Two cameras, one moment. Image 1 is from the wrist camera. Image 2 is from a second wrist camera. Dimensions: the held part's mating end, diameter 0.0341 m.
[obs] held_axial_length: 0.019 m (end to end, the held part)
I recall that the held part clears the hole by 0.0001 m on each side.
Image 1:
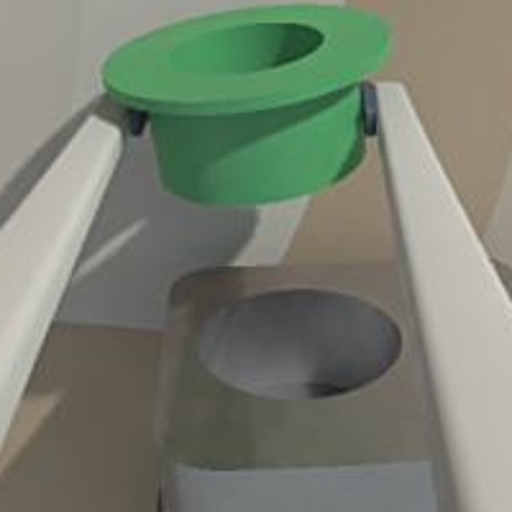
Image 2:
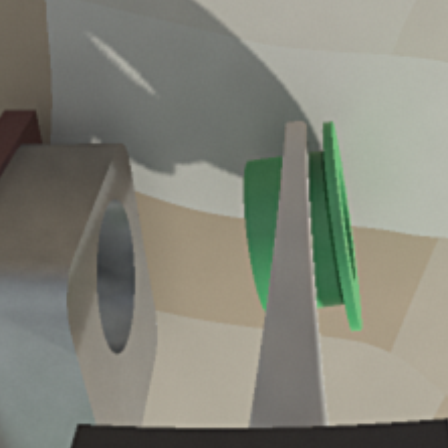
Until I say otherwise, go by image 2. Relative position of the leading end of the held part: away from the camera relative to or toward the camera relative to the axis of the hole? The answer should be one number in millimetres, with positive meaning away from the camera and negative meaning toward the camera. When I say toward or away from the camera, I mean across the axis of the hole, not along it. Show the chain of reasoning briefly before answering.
Image 2: leading end at (259, 237), hole at (117, 276)
Image 1: leading end at (262, 158), hole at (299, 340)
Let g be the gap along the axis, d the offset away from image 2's camera, and s the offset downward in image 2
s ≈ -8.5 mm
In image 2 it looks 30.8 mm out along the axis: 0.97 g + 0.24 d + 0.01 s = 30.8
In image 1 it looks -5.4 mm across the axis (right is positive): 0.56 d + 0.83 s = -5.4
Solving: g = 31.1 mm, d = 3.0 mm
Final answer: 3.0

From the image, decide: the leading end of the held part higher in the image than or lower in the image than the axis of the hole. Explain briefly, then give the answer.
Leading end at (259, 237), hole at (117, 276)
Gap along the axis ≈ 31.1 mm
Pushed straight in, it lands at (120, 238)
Its miss has a component of 38.0 px up in the image
Scale that way ≈ 4.48 px/mm
Offset = 38.0 / 4.48 = 8.5 mm
Final answer: higher

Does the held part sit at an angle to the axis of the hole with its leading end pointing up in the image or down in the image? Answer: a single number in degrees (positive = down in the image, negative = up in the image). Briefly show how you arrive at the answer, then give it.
Leading end at (259, 237)
10 mm back along its center line: (304, 231)
If it were straight, that would be at (305, 235)
The difference has a component of 4.2 px up in the image
At about 4.55 px/mm, that's 4.2 / 4.55 = 0.9 mm
Its tail end leans asin(0.9 / 10) = 5° that way, so its leading end points down in the image
Final answer: 5

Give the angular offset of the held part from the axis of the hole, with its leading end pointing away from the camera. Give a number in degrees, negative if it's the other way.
4
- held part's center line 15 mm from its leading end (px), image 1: (249, 73)
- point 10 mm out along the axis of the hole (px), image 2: (162, 277)
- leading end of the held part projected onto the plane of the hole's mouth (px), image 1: (267, 318)
